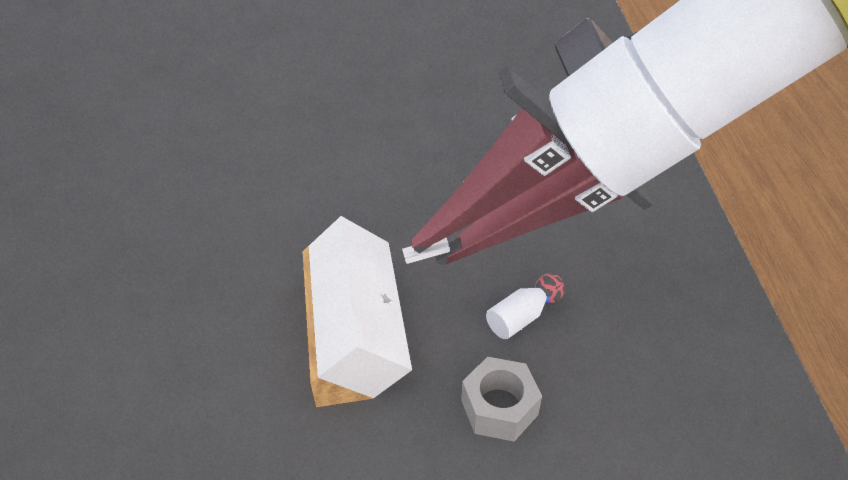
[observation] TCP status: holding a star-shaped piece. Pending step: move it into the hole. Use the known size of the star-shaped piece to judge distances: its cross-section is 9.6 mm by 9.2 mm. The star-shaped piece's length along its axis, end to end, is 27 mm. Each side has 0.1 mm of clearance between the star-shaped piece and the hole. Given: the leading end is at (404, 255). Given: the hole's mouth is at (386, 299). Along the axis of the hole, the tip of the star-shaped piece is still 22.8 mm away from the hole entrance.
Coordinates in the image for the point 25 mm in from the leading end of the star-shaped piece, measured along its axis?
(444, 244)
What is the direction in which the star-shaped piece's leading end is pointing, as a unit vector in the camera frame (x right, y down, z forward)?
[-0.96, 0.27, 0.00]
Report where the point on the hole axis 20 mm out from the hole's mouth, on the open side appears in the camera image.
(409, 280)
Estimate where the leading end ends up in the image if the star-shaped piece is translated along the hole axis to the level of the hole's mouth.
(378, 277)
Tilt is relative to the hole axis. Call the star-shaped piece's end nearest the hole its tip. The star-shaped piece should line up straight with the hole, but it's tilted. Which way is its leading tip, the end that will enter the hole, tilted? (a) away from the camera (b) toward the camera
b
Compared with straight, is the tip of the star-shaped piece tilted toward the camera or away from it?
The tip is tilted 25° toward the camera.
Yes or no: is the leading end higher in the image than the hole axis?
yes
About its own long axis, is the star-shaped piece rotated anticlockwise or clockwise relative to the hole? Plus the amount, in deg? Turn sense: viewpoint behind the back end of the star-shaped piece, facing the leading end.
Hard to tell from this view: probably between 11 degrees clockwise and 18 degrees anticlockwise. I'd look again from closer, or from another side.
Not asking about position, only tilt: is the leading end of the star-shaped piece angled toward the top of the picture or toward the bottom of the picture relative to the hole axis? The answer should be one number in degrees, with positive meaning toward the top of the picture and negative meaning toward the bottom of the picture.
+24
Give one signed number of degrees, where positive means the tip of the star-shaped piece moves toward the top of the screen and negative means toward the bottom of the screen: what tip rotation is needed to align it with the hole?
-24
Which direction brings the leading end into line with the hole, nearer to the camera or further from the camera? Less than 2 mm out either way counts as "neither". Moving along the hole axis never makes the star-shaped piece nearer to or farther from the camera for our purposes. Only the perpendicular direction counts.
nearer
